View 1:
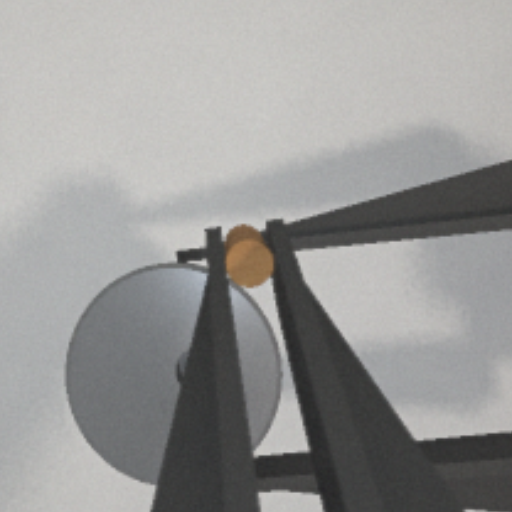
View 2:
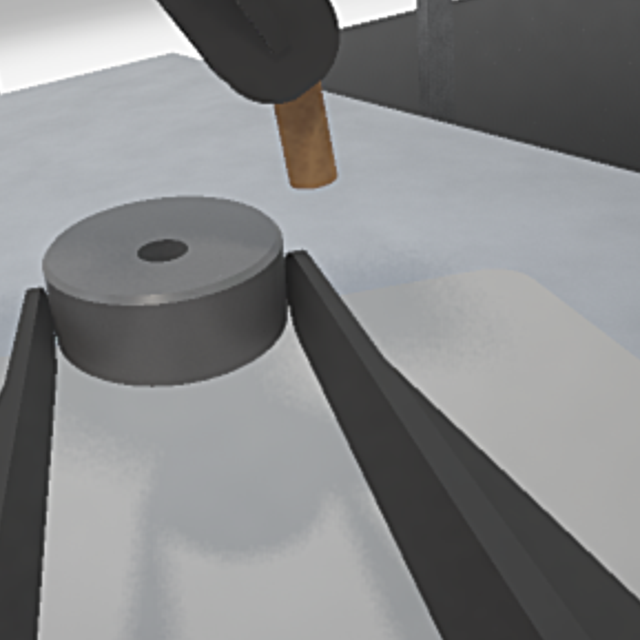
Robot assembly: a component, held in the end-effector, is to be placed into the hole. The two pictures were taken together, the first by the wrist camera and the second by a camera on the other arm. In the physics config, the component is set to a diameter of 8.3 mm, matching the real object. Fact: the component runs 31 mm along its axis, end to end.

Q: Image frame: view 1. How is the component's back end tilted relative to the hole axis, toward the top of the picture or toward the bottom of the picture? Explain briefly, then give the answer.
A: Tip at (243, 243)
30 mm back along its center line: (249, 263)
If it were straight, that would be at (248, 241)
The difference has a component of 22.0 px toward the bottom of the picture
At about 5.79 px/mm, that's 22.0 / 5.79 = 3.8 mm
Its back end leans asin(3.8 / 30) = 7° that way, so its tip points toward the top of the picture
Answer: down
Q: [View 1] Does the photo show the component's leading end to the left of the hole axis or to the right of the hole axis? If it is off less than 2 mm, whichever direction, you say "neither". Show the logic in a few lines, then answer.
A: Tip at (243, 243), hole at (198, 370)
Gap along the axis ≈ 15.4 mm
Pushed straight in, it lands at (242, 244)
Its miss has a component of 44.9 px to the right
Scale that way ≈ 4.34 px/mm
Offset = 44.9 / 4.34 = 10.3 mm
Answer: right
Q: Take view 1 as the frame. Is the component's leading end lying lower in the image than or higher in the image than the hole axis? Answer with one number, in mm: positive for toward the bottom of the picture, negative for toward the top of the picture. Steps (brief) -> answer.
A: Tip at (243, 243), hole at (198, 370)
Gap along the axis ≈ 15.4 mm
Pushed straight in, it lands at (242, 244)
Its miss has a component of 126.2 px toward the top of the picture
Scale that way ≈ 4.42 px/mm
Offset = 126.2 / 4.42 = 28.6 mm
Answer: -28.6
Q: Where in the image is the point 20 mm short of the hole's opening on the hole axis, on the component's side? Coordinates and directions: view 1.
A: (195, 385)
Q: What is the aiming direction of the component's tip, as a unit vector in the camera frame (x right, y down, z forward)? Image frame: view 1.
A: [0.06, 0.02, 1.00]
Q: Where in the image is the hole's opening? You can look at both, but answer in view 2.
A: (162, 250)
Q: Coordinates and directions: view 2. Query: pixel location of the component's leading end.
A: (313, 179)
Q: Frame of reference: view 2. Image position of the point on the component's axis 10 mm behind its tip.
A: (303, 126)
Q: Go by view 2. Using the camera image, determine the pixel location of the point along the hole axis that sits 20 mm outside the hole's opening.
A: (149, 156)
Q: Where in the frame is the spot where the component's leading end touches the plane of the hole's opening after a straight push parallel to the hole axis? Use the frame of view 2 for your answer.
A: (317, 258)
